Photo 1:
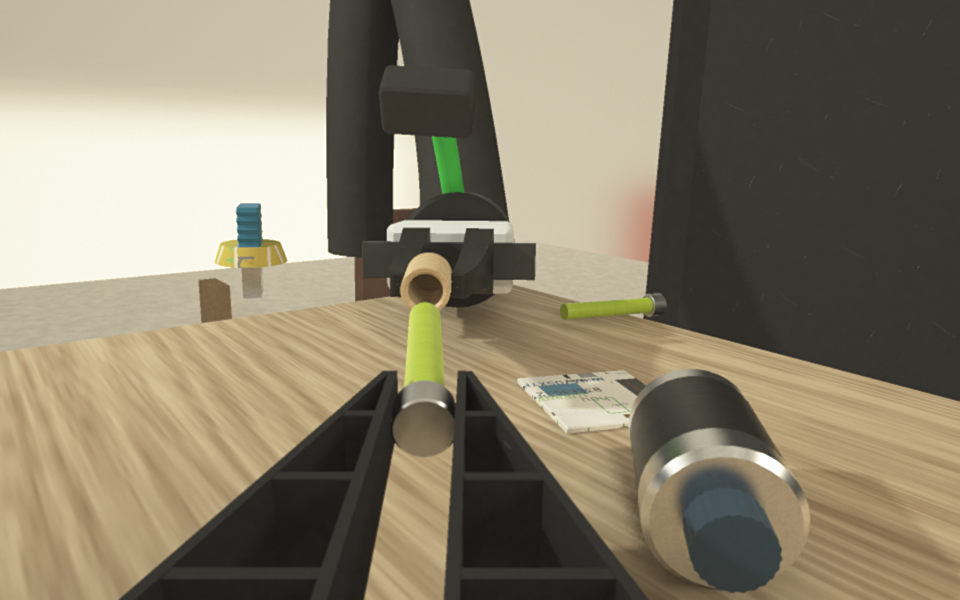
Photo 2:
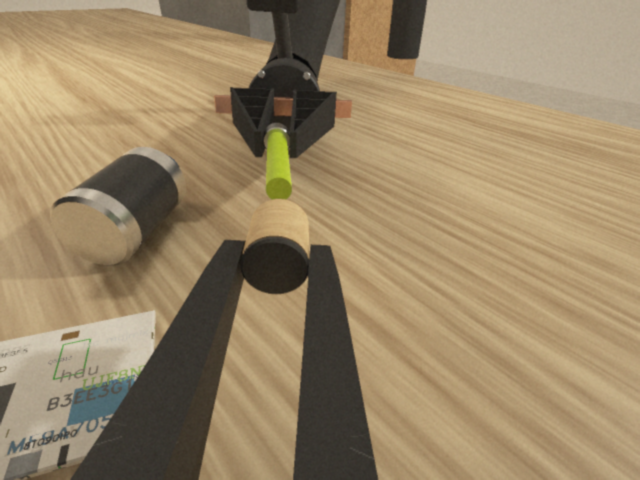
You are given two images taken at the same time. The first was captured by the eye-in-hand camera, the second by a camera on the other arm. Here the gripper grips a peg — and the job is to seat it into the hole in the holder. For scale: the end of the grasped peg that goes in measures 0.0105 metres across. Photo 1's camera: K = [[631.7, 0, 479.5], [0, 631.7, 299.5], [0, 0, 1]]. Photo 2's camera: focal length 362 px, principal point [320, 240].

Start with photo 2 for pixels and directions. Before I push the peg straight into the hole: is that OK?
Not yet. Tilt the peg's rear end 4° right, pivoting on its tip. Move the peg 2 mm right. Then slide it straight in.
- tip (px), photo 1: [425, 317]
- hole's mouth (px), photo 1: [425, 291]
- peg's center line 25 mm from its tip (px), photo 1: [424, 345]
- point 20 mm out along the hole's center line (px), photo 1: [421, 308]
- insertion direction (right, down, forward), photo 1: [-0.01, -0.31, 0.95]
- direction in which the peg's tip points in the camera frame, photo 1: [-0.08, -0.31, 0.95]
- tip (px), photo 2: [278, 189]
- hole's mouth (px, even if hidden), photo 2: [280, 224]
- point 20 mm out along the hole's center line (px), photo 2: [282, 198]
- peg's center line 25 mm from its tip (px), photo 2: [278, 167]
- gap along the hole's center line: 28 mm
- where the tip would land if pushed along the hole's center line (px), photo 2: [274, 224]
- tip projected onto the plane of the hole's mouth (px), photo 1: [430, 291]
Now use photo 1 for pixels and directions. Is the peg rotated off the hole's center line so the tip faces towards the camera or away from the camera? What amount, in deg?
1° away
